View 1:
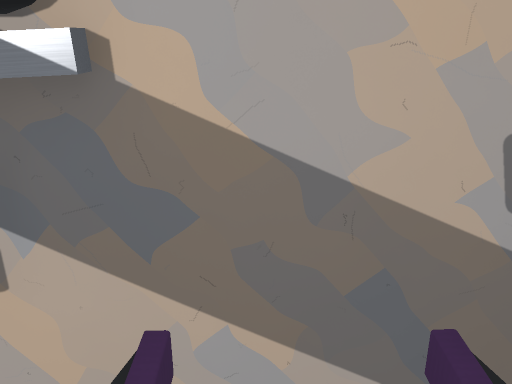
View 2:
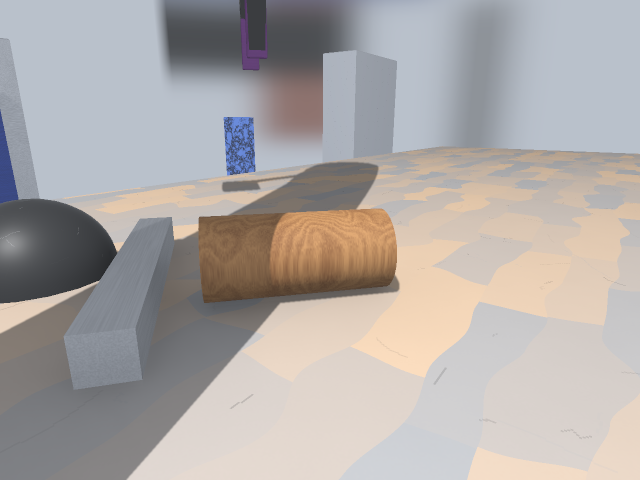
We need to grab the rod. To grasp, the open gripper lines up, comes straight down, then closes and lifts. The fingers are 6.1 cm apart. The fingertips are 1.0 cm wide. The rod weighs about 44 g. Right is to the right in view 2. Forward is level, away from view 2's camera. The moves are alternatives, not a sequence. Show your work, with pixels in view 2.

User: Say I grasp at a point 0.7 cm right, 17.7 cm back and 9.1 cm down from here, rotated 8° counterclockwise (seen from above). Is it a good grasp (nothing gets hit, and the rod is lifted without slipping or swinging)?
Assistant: Open fingertips: [204, 236] and [222, 284]
Their height above the table: 2.1 cm
Way in: clear.
The fingers overlap it by 1.4 cm from their tips.
Width at the pads: 3.3 cm
Once gripped, the pads press on it about 15° from head-on.
Weight: about 44 g
Center of mass: [296, 253], 3.6 cm horizontally from the middle of where it's gripped
The pads can hold that.
Answer: Yes.

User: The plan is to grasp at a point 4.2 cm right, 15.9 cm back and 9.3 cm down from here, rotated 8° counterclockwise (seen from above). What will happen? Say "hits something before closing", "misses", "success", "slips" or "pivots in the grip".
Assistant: Open fingertips: [282, 230] and [327, 270]
Their height above the table: 1.9 cm
Way in: clear.
The fingers overlap it by 1.6 cm from their tips.
Width at the pads: 3.5 cm
Once gripped, the pads press on it about 5° from head-on.
Weight: about 44 g
Center of mass: [296, 253], 0.4 cm horizontally from the middle of where it's gripped
The pads can hold that.
Answer: success

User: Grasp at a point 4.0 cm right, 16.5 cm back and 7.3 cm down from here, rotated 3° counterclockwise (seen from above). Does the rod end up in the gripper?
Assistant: Open fingertips: [281, 193] and [315, 223]
Their height above the table: 3.8 cm
Way in: clear.
Between the pads: nothing. They close 0.3 cm short of it.
Answer: No.

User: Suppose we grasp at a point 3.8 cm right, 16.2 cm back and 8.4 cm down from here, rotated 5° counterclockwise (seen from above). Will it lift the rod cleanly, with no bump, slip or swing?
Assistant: Open fingertips: [277, 214] and [314, 250]
Their height above the table: 2.7 cm
Way in: clear.
The fingers overlap it by 0.7 cm from their tips.
They meet a corner or a slope.
That's too steep for friction to hold.
Answer: No

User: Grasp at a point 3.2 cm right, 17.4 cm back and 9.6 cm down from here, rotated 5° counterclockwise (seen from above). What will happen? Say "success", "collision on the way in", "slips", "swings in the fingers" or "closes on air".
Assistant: Open fingertips: [262, 244] and [295, 295]
Their height above the table: 1.6 cm
Way in: clear.
The fingers overlap it by 1.9 cm from their tips.
Width at the pads: 3.4 cm
Once gripped, the pads press on it head-on.
Weight: about 44 g
Center of mass: [296, 253], 1.1 cm horizontally from the middle of where it's gripped
The pads can hold that.
Answer: success
